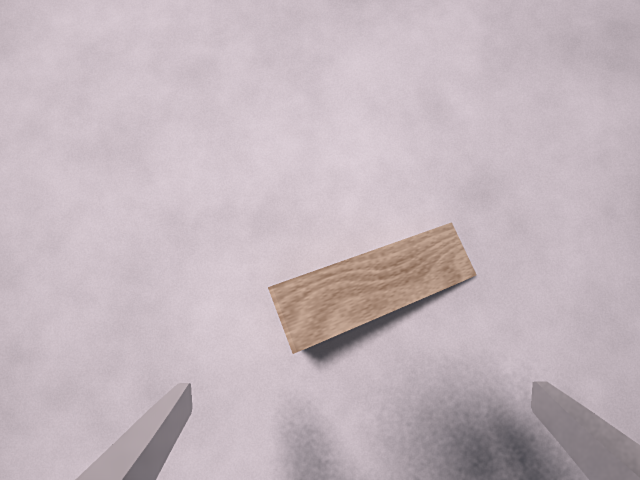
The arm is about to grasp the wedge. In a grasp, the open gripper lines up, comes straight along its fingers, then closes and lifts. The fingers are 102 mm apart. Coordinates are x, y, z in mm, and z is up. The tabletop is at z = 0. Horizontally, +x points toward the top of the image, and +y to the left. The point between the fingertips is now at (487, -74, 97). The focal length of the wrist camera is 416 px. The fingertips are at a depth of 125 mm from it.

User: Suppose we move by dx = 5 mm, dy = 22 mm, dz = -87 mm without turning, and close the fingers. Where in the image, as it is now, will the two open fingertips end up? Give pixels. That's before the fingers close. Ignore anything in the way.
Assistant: (203, 355) and (404, 354)

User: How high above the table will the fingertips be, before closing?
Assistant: 10 mm

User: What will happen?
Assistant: It slips out as the fingers close.
